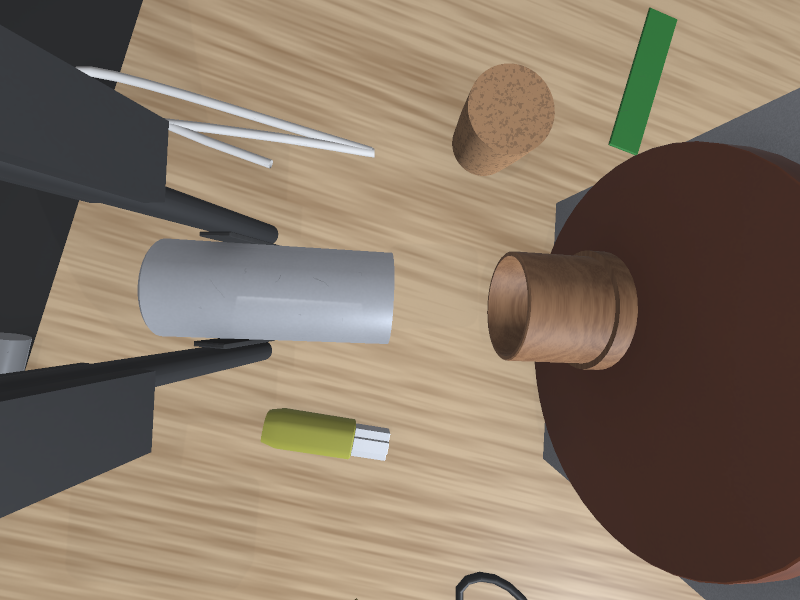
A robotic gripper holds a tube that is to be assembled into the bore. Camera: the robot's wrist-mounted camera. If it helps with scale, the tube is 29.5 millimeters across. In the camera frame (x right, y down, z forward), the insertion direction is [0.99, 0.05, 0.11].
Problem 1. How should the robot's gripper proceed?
It's lined up and straight, so slide it straight in.
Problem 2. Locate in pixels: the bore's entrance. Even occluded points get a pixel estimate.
(505, 305)
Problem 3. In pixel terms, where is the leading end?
(389, 298)
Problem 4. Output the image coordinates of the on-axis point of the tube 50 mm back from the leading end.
(228, 290)
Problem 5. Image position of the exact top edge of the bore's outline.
(508, 256)
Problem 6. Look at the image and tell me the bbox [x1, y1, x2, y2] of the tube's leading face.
[385, 252, 394, 343]
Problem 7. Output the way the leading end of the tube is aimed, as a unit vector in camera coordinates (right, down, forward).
[0.99, 0.05, 0.12]
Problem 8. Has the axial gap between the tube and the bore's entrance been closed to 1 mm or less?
no
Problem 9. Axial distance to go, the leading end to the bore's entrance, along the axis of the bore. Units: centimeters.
3.98 cm
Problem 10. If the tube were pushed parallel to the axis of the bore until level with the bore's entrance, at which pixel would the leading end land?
(506, 304)
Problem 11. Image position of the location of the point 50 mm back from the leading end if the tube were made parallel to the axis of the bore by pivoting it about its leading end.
(228, 289)
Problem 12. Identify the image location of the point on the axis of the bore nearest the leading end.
(388, 299)
